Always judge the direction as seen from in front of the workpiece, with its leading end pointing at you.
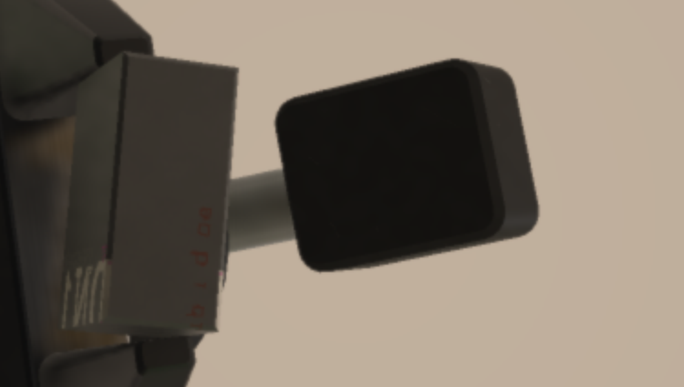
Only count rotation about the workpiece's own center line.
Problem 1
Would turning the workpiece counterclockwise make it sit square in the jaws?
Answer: Yes
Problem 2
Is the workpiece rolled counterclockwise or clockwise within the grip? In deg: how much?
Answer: Clockwise, 13°
